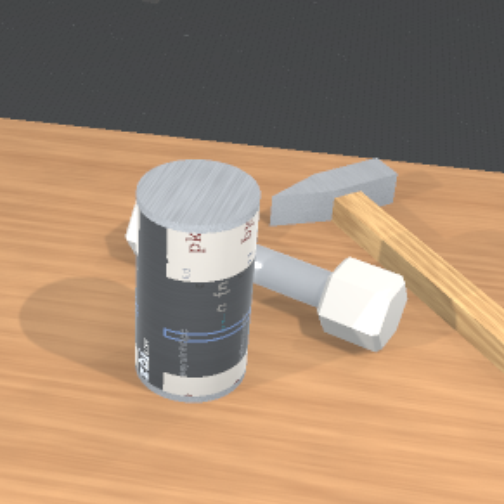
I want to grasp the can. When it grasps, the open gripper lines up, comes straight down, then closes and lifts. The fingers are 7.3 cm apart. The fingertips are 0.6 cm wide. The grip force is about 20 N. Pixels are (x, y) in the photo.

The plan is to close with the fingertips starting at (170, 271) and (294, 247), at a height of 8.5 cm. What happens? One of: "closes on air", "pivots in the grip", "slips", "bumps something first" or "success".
bumps something first
